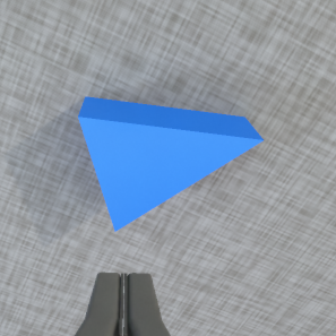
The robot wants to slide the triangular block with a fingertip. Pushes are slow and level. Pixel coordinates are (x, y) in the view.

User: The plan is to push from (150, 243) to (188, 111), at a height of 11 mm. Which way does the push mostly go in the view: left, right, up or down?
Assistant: up

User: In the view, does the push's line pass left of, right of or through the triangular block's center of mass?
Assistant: Right of it

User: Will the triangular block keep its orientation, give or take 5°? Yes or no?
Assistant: No
